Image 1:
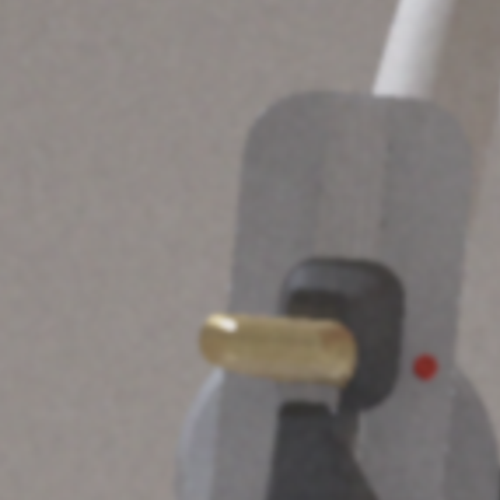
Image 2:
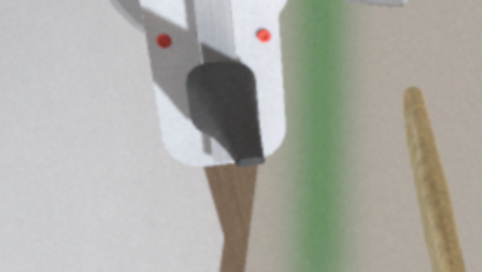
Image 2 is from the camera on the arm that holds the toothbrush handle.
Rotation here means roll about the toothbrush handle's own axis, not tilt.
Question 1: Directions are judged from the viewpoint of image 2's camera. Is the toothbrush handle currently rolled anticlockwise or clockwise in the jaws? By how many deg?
clockwise, 0.2°
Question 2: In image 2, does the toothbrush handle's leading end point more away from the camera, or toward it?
away
